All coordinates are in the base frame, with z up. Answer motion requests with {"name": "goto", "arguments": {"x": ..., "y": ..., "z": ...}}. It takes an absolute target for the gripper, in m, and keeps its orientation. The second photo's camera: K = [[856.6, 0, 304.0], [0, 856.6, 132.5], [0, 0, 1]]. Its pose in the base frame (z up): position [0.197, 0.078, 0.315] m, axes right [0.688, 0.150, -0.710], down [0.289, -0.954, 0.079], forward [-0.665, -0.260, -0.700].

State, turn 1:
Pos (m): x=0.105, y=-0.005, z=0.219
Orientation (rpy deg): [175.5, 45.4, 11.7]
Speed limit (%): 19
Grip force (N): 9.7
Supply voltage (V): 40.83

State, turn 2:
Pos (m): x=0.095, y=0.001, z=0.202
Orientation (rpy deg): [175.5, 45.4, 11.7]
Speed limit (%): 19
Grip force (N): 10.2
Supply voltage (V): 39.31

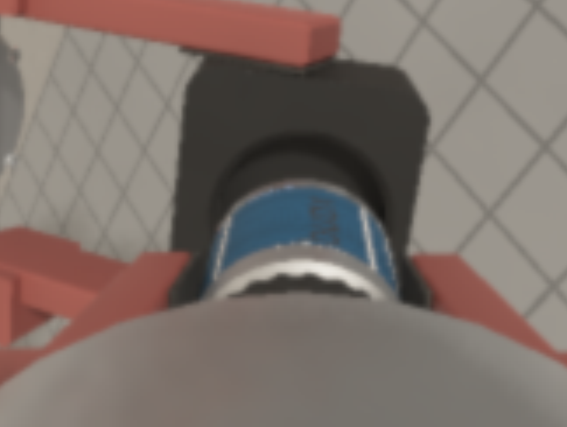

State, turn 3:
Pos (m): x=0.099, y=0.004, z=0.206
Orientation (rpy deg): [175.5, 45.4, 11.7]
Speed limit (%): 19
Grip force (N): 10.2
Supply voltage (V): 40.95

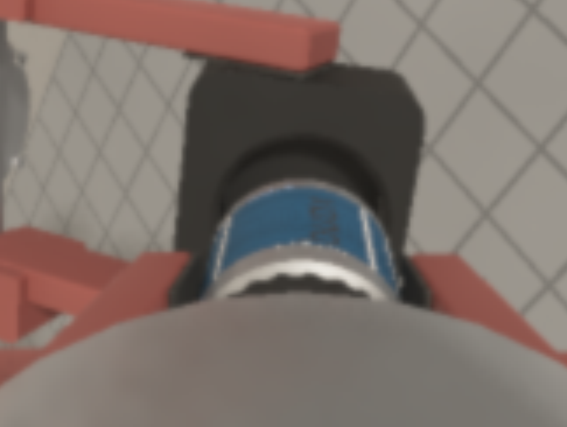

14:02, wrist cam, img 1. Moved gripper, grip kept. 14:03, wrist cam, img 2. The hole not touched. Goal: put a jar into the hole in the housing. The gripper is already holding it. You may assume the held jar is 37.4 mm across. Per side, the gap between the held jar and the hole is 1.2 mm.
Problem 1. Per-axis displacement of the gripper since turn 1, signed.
x=-0.006, y=0.009, z=-0.013
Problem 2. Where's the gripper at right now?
x=0.099, y=0.004, z=0.206
